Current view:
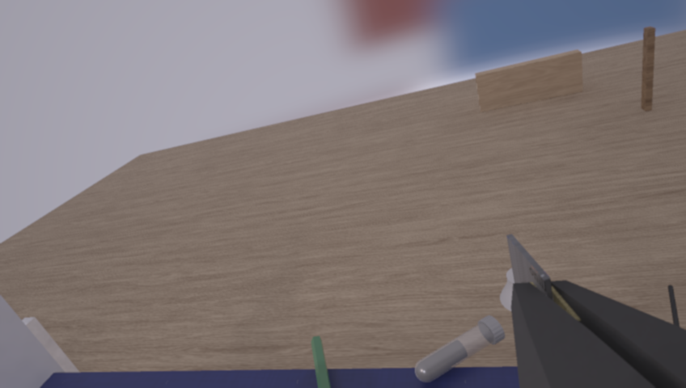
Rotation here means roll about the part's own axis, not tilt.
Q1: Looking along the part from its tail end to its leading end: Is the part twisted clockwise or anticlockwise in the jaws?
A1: Anticlockwise

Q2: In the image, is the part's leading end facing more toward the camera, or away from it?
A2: Away

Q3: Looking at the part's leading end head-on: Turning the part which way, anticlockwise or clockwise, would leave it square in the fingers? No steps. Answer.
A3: Anticlockwise
